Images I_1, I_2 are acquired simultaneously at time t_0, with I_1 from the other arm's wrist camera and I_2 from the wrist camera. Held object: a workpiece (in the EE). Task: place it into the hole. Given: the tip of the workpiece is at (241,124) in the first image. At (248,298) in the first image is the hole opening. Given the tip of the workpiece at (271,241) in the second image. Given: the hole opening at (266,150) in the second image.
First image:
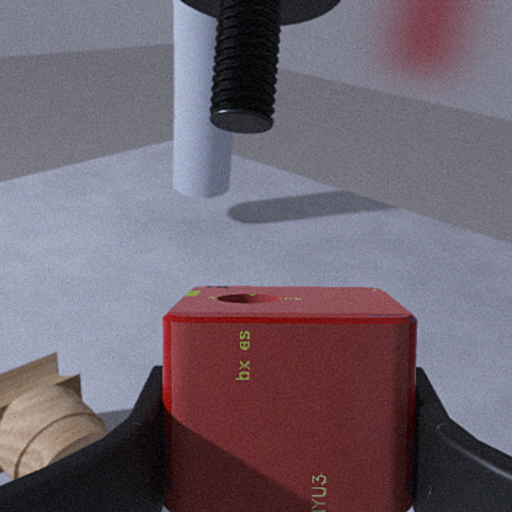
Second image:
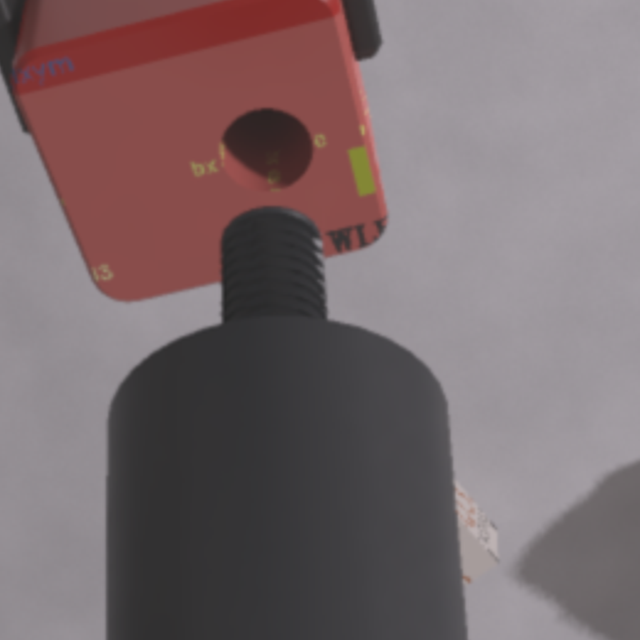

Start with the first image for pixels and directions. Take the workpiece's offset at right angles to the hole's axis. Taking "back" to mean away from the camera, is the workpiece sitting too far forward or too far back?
too far forward
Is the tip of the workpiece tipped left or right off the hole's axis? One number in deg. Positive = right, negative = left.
-4.0
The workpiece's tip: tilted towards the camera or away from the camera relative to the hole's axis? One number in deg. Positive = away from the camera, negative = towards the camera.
-10.8
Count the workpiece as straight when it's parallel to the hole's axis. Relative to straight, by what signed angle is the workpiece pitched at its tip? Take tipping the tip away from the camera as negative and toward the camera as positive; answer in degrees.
+10.8°
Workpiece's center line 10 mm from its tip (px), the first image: (246,60)
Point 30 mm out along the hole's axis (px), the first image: (249,111)
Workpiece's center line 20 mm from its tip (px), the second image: (278,404)
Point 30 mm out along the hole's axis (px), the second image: (278,309)
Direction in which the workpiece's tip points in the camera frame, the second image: [-0.05, -0.82, 0.57]
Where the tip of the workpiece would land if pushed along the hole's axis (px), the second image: (261,102)
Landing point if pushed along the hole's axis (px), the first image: (240,304)
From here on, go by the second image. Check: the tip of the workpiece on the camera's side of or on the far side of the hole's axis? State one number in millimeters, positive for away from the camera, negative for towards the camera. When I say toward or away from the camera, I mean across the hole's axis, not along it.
-6
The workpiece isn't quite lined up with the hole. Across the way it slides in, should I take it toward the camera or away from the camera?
away
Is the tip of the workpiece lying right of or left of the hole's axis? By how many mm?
0 mm
